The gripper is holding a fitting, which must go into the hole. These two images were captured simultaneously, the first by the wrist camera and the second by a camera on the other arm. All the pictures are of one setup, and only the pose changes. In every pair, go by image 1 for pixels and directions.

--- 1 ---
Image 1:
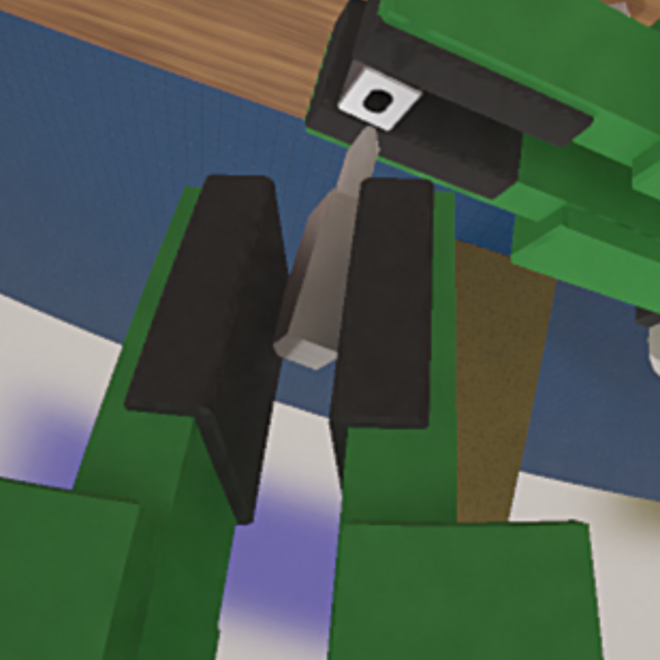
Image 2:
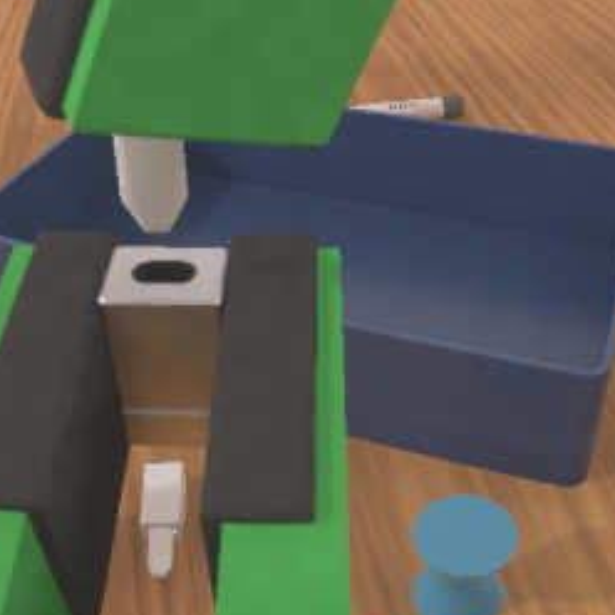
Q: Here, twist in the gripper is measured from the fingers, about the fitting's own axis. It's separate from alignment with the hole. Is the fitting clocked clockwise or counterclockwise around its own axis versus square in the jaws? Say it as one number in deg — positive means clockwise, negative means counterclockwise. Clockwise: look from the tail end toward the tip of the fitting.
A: 27
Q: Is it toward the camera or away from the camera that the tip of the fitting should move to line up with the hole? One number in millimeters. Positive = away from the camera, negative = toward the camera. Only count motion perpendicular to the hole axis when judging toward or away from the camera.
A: -0.1
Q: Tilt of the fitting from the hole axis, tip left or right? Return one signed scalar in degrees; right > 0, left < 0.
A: 0
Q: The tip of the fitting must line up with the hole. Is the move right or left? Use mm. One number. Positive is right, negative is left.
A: -0.1
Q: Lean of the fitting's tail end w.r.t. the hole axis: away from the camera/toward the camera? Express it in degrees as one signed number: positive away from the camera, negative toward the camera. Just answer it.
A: 0
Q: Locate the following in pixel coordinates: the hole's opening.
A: [377, 101]

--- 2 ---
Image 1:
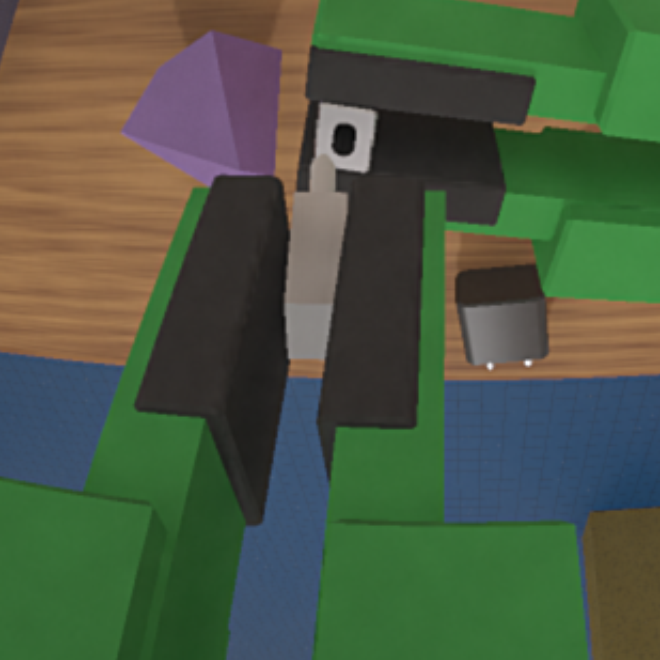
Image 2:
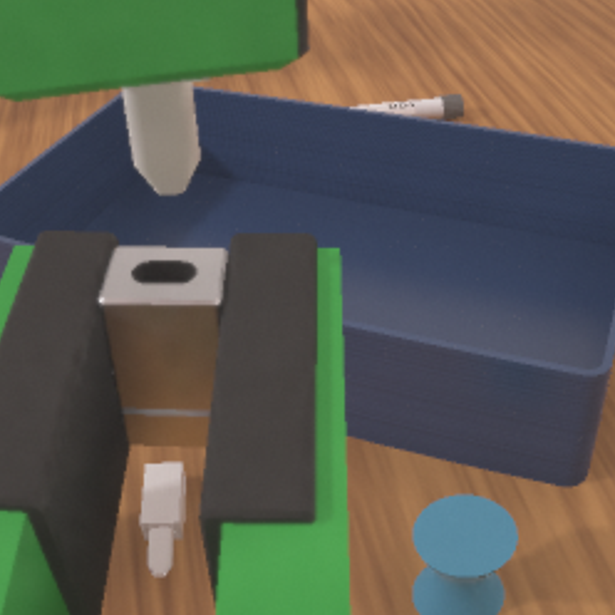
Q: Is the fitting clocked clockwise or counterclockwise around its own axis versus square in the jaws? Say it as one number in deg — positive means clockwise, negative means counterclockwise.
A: 5
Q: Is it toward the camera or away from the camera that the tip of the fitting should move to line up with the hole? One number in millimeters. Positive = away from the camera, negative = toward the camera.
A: 1.1
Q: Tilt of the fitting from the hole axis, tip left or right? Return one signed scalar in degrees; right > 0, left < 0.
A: -6
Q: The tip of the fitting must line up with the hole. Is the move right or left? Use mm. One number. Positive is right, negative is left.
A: 2.7
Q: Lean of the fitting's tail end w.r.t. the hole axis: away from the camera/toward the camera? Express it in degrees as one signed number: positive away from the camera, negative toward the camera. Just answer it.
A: 1
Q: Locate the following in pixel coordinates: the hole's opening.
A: [344, 139]
